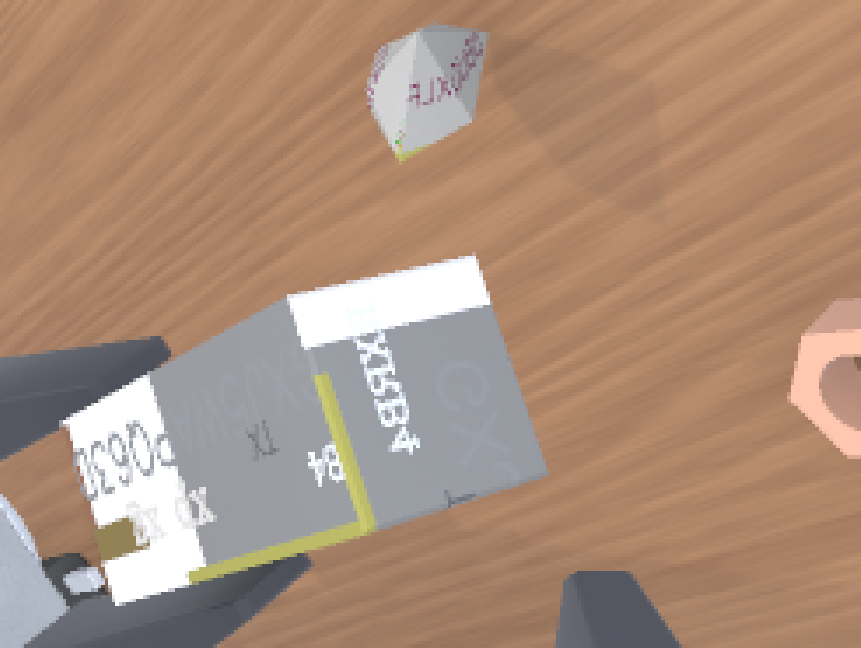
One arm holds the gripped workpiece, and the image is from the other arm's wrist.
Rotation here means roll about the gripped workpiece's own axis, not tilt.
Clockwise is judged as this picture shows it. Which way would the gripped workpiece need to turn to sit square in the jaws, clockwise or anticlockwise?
anticlockwise

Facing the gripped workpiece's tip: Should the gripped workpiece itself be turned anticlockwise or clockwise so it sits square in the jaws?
anticlockwise

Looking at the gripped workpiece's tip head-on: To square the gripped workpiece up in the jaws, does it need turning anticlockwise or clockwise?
anticlockwise
